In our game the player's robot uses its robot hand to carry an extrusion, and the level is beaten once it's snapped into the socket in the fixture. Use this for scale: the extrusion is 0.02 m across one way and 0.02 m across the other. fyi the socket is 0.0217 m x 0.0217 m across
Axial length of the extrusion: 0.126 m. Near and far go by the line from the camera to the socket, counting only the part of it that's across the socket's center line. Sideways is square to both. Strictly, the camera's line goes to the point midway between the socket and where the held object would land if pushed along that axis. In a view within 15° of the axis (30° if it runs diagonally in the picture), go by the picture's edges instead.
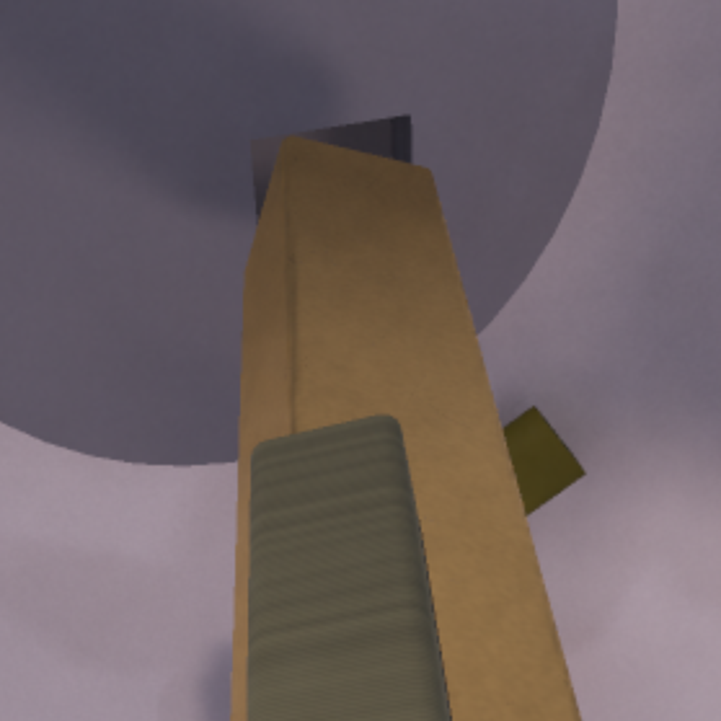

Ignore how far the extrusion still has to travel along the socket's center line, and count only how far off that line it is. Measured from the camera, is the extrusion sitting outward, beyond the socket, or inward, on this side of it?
Inward
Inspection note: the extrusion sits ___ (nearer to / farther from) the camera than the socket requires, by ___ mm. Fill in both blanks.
Nearer to, 2 mm
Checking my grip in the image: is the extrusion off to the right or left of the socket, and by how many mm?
Left, 1 mm
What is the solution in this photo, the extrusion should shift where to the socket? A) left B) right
B
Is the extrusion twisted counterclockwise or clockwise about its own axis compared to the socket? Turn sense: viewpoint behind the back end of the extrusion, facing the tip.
clockwise
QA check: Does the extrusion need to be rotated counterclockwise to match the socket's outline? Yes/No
Yes
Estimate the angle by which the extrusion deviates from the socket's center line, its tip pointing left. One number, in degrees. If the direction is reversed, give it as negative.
-6
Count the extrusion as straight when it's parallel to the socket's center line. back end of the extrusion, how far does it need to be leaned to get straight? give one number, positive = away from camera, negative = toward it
-3°
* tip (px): [335, 227]
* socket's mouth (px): [334, 208]
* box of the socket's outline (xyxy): [249, 114, 416, 296]
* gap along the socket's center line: 14 mm
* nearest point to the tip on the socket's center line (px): [347, 236]
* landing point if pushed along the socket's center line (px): [324, 200]
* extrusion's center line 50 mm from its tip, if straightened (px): [392, 358]
